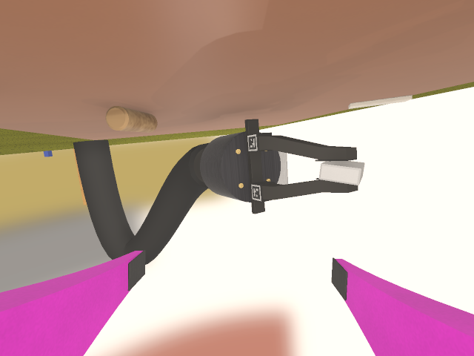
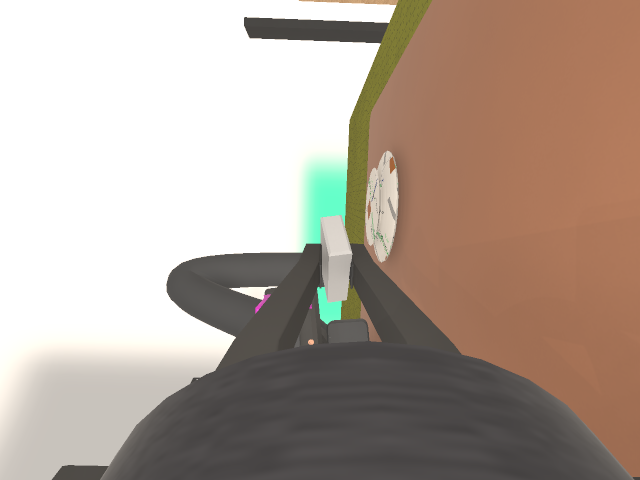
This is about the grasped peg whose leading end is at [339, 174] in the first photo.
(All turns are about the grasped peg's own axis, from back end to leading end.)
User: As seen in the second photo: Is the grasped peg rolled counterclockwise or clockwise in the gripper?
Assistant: counterclockwise
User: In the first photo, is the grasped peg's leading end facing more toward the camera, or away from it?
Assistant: toward
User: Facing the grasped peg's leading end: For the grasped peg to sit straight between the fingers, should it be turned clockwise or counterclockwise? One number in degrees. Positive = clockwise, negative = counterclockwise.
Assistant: -9.9
